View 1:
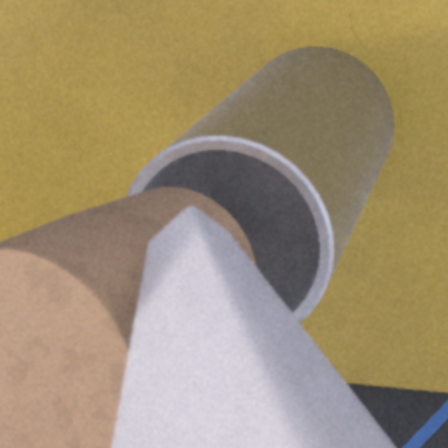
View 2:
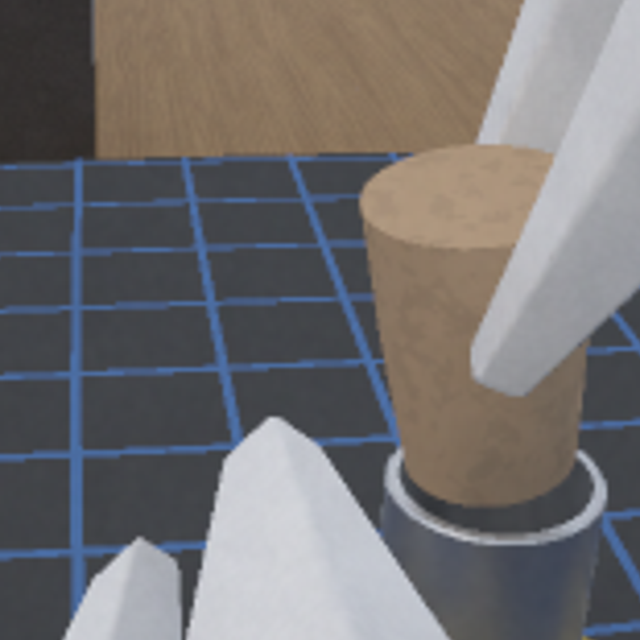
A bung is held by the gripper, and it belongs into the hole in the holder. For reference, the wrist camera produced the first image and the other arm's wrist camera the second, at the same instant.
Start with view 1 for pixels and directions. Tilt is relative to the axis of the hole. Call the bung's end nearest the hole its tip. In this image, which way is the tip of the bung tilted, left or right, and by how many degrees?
Right, 8.6 degrees
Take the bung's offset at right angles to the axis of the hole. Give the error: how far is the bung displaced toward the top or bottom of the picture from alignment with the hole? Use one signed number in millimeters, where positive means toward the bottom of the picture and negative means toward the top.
+1.4 mm
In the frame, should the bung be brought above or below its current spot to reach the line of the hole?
Above
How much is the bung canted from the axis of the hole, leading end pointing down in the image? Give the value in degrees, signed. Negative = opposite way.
2.7
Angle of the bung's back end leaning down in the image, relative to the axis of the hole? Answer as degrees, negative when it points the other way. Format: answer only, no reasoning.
-2.7
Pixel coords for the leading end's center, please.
(177, 270)
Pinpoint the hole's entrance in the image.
(223, 244)
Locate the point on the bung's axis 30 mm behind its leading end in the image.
(30, 369)
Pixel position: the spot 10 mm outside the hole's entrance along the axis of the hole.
(199, 275)
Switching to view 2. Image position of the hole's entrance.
(496, 477)
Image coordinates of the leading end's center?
(490, 451)
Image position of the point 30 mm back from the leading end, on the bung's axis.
(477, 209)
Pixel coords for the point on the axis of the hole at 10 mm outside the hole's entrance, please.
(505, 402)
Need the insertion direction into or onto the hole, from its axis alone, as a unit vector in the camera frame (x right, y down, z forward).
[-0.06, 0.90, 0.44]
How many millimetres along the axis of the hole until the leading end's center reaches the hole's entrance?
5.7 mm
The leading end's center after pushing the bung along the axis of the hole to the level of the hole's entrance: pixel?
(485, 494)
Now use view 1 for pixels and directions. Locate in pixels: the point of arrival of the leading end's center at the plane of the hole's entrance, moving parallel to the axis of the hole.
(192, 252)
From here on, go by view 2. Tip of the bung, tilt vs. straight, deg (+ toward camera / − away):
-5.5°
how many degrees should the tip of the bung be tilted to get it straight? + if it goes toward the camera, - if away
+5.5°
